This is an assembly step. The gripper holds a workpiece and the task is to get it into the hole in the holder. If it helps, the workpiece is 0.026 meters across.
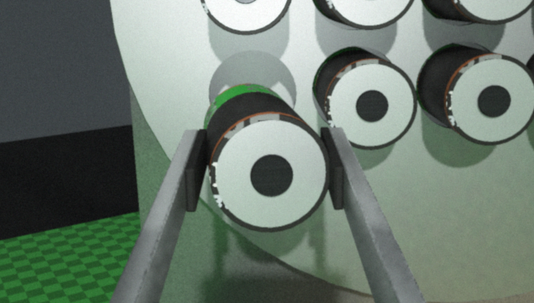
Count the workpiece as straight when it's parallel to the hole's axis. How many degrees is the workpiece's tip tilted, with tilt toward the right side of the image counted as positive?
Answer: -7°

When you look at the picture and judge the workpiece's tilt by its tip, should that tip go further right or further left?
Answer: The tip should go further right.

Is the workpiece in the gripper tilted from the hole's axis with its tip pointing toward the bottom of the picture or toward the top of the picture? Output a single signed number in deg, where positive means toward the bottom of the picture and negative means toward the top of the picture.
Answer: 0

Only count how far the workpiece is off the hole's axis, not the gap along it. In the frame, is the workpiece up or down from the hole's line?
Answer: It's down from the line in the frame.

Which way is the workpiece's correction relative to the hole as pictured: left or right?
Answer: Right

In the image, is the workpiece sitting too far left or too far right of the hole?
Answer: Left

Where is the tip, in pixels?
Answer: (248, 127)

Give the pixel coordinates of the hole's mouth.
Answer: (252, 94)

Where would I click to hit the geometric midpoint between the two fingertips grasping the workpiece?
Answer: (263, 145)

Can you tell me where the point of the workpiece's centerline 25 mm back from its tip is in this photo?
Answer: (257, 147)

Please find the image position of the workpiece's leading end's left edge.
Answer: (203, 128)

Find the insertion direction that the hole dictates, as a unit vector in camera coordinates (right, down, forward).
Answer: [0.01, -0.20, 0.98]

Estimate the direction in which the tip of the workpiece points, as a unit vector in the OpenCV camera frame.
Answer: [-0.11, -0.19, 0.98]

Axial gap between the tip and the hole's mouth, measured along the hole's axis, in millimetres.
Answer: Hard to tell when looking along the axis: probably 22 to 44 mm. A look from the side would help.

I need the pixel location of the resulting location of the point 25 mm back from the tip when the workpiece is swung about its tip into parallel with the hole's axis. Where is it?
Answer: (246, 148)

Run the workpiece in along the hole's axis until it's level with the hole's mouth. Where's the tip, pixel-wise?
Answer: (249, 111)
